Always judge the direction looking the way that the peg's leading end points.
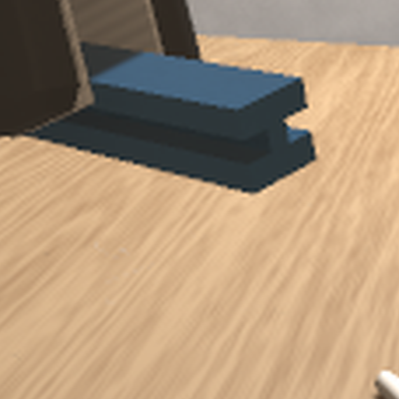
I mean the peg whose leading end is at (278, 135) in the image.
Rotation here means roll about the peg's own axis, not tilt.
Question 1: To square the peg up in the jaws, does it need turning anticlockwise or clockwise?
Anticlockwise
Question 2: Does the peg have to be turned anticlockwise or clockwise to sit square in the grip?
Anticlockwise
